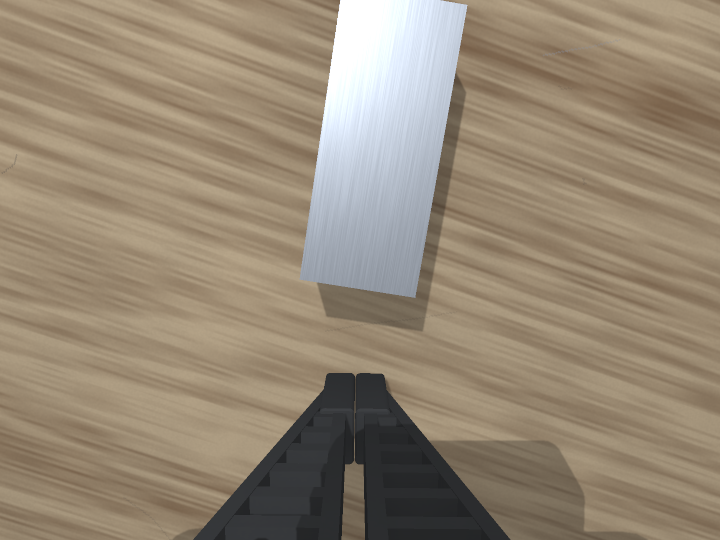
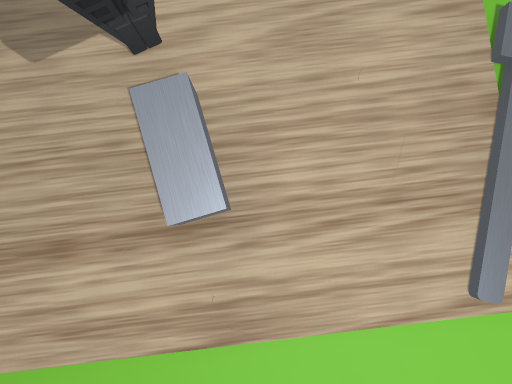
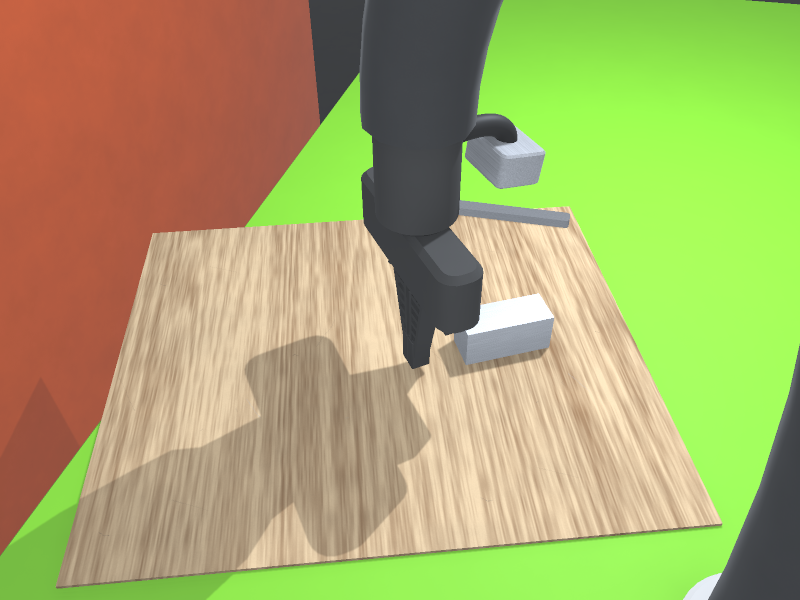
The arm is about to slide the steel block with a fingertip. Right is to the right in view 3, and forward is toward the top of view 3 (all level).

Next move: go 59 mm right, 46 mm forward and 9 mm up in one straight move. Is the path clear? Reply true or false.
false
